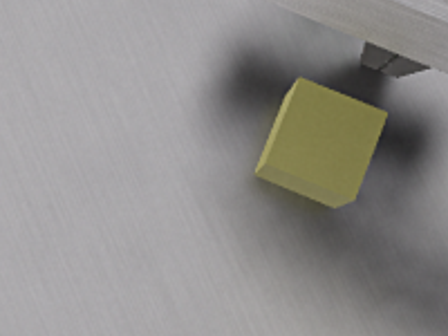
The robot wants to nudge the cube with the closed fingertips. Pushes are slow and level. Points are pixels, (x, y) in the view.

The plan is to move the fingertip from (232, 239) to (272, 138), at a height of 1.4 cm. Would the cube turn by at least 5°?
Yes.
